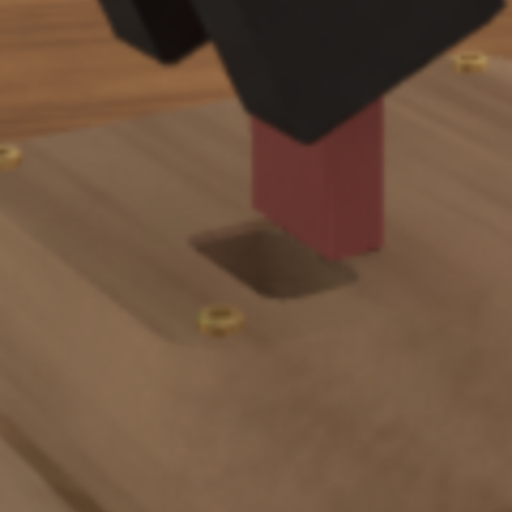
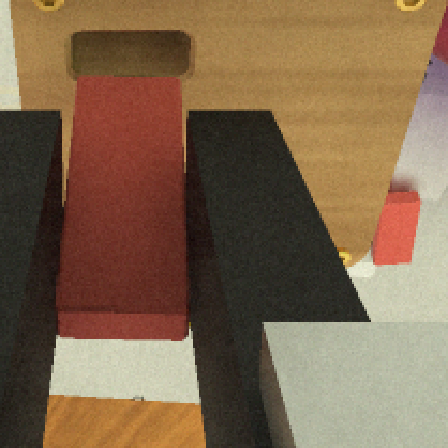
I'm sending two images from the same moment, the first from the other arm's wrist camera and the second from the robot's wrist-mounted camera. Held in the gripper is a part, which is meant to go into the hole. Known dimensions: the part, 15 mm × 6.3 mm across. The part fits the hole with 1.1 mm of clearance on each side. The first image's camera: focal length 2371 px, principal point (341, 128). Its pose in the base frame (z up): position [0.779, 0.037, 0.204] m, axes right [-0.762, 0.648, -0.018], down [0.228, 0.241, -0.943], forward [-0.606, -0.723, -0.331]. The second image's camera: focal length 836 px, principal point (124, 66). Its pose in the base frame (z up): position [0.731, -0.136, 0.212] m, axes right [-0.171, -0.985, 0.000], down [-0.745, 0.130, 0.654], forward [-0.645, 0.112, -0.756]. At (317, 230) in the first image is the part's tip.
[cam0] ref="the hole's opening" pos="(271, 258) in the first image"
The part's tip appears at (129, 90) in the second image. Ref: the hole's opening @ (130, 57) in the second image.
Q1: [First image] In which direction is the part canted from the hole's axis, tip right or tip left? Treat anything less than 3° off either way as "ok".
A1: ok
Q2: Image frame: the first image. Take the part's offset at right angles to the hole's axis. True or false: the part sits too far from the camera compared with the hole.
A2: True
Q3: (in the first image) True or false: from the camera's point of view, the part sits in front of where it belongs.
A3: False
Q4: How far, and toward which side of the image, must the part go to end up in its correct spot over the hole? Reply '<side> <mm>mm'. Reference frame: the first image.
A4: left 4mm
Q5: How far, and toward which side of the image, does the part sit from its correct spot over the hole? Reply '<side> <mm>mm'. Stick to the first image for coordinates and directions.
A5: right 4mm
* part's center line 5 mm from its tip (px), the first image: (316, 180)
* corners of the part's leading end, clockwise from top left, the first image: (255, 211), (304, 199), (380, 249), (330, 262)
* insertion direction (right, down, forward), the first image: [0.02, 0.94, 0.33]
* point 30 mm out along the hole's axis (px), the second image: (131, 222)
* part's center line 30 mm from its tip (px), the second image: (123, 259)
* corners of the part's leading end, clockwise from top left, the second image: (80, 76), (177, 77), (176, 104), (81, 102)
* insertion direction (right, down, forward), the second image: [0.00, -0.65, 0.76]
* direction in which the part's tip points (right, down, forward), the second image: [0.02, -0.65, 0.76]
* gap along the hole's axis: 2 mm
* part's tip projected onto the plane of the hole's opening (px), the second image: (128, 81)
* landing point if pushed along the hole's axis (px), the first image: (317, 248)
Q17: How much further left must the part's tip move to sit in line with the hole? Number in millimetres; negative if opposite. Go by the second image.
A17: 0
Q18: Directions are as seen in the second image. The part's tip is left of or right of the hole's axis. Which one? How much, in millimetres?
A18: 0 mm
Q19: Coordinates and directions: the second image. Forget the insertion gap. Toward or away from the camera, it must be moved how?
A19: Toward the camera
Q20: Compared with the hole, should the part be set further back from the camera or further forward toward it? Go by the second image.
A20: Further forward
